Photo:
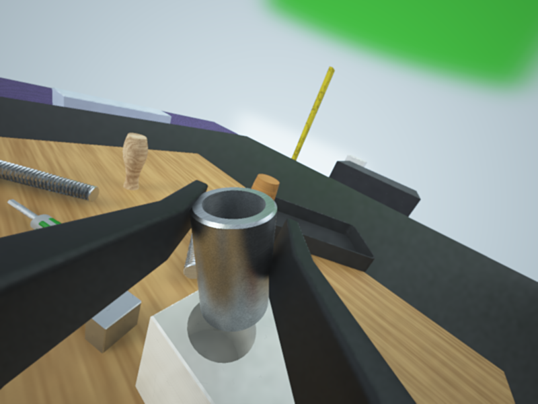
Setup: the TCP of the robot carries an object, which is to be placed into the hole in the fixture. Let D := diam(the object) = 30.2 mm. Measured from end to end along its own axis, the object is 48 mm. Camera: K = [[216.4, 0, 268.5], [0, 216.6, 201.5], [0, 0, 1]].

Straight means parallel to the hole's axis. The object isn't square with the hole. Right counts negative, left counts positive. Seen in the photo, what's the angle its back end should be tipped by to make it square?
-16.0°
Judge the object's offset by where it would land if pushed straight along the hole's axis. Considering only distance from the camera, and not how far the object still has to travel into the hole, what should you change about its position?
Move it closer to the camera
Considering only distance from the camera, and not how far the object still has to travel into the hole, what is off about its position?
It is too far from the camera
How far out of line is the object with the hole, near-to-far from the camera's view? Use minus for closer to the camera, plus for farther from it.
+5.7 mm
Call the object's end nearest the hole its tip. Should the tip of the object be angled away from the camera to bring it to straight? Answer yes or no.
no
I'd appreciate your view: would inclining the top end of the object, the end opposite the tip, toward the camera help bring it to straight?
No
